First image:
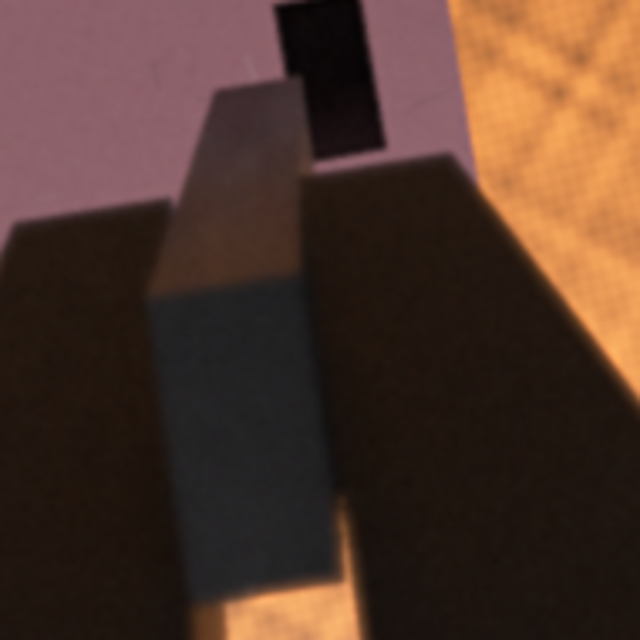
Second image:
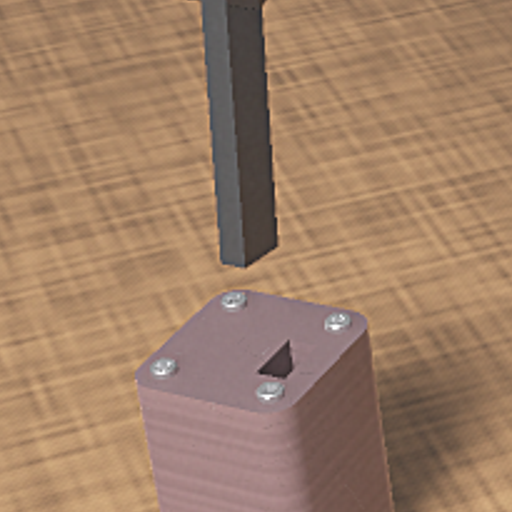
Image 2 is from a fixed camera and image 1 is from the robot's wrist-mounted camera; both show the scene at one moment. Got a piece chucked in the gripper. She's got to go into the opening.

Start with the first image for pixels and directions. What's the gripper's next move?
Swing the piece's rear end 7.9 degrees down in the image, pivoting on its leading end. Move the piece 4.5 mm right and 0.8 mm up in the image. Then push it straight in.

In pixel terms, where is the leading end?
(270, 169)

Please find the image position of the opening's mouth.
(330, 77)

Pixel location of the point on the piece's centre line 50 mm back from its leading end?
(257, 310)

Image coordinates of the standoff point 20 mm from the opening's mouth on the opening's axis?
(343, 150)

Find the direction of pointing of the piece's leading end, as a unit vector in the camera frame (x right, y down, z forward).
[-0.05, 0.05, 1.00]

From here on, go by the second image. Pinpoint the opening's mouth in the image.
(287, 359)

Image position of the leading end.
(249, 255)

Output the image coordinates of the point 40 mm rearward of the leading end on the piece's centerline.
(234, 43)

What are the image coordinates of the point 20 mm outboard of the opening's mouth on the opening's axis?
(272, 264)

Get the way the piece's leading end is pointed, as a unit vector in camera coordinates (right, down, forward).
[0.04, 0.95, 0.31]

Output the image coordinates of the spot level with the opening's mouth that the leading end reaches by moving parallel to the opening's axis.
(265, 354)

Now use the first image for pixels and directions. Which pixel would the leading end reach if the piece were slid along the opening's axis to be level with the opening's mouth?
(264, 89)
